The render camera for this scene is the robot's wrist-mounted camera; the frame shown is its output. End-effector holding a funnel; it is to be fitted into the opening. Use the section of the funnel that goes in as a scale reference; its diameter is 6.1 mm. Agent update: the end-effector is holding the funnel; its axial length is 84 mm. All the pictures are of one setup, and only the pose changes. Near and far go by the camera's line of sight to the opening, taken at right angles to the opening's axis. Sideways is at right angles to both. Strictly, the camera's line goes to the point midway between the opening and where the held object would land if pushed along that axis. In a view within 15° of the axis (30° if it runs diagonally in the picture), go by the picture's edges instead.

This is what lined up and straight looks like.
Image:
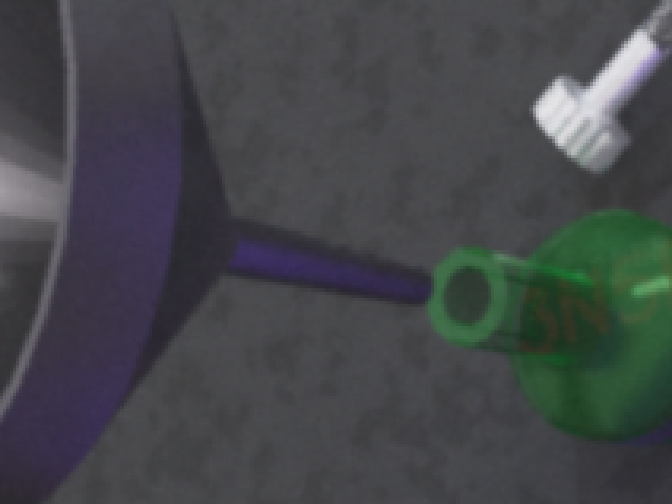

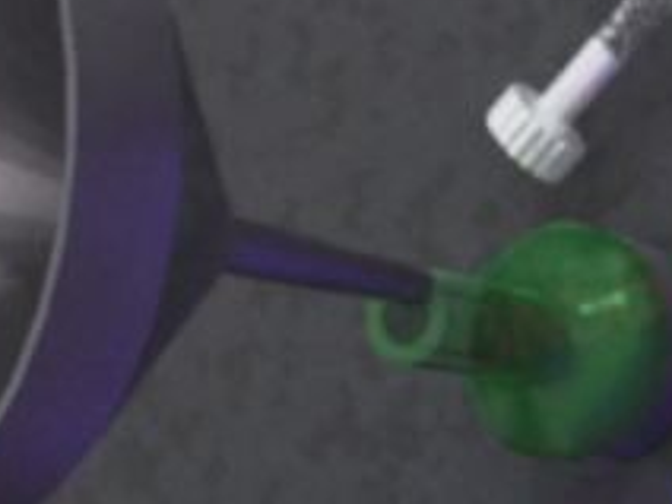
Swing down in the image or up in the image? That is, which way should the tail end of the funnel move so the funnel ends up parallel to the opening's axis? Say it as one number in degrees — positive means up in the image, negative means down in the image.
0

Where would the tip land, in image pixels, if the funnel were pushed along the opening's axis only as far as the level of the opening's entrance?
(418, 286)

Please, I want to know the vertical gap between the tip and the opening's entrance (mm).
0 mm

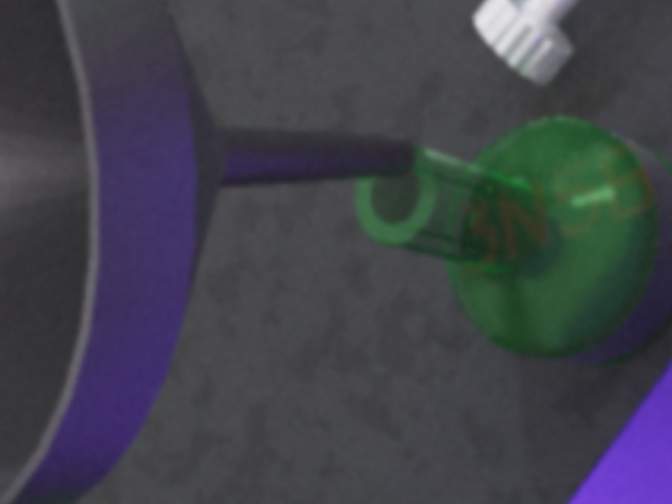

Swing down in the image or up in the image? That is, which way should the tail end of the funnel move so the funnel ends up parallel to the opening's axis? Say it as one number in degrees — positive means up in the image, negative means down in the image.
10

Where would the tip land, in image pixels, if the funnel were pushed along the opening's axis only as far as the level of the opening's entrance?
(411, 159)

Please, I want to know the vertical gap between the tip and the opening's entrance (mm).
3 mm

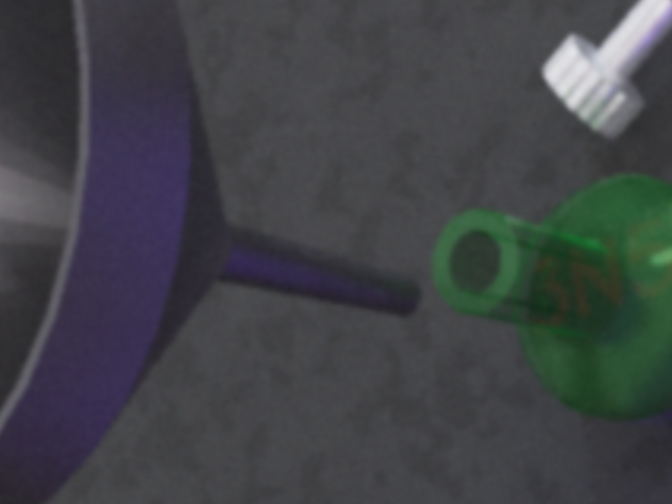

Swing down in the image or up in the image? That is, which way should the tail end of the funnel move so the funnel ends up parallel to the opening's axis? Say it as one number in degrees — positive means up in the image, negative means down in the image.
-1

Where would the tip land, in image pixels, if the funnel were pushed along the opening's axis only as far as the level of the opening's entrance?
(408, 297)

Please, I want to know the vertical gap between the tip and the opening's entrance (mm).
1 mm

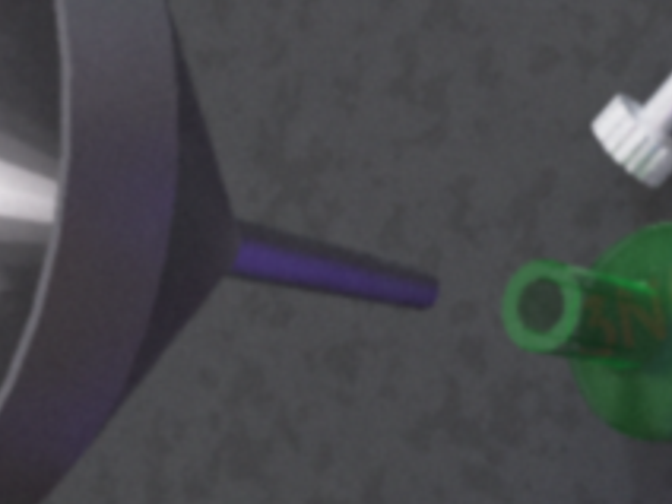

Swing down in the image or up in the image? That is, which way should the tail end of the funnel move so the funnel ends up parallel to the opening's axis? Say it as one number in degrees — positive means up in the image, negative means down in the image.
0

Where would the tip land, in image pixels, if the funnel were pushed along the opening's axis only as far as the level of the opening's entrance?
(533, 314)

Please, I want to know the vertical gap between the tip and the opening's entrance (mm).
26 mm

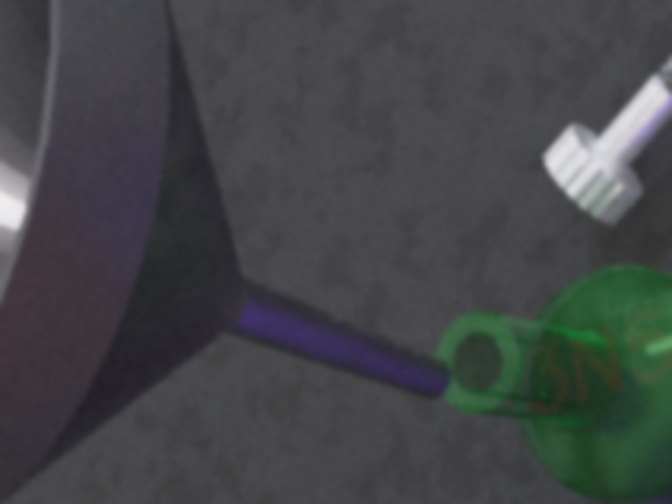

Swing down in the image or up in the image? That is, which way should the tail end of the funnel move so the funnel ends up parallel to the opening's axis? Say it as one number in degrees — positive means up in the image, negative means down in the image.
-8

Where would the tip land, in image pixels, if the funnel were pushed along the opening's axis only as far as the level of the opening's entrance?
(457, 382)

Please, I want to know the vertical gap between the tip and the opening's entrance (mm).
5 mm

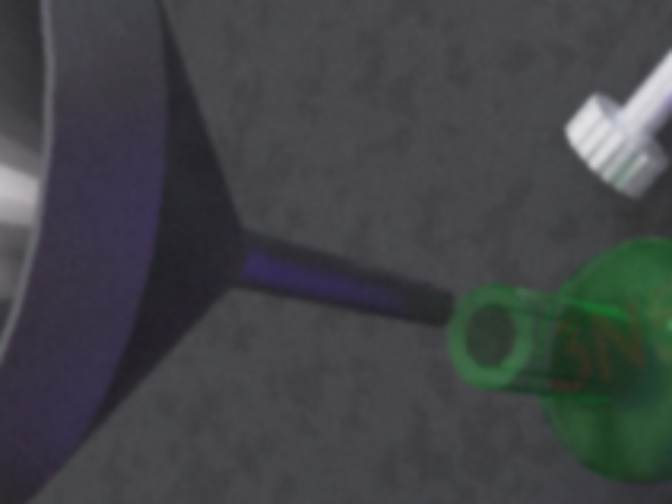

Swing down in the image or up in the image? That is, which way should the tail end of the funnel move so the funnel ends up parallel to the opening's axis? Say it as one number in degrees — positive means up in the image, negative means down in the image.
-2

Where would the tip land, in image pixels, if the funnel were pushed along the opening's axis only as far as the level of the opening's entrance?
(440, 307)

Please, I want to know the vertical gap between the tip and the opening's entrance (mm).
0 mm

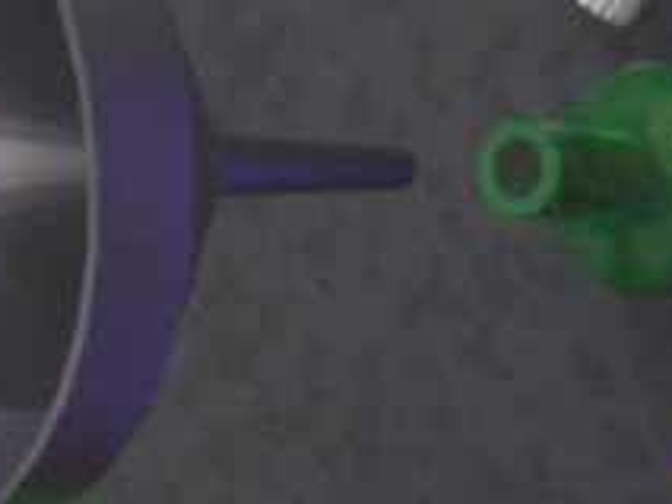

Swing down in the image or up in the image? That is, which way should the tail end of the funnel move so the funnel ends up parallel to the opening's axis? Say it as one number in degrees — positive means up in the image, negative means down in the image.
2

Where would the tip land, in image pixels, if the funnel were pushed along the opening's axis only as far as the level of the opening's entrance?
(488, 176)

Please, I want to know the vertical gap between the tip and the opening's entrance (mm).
20 mm
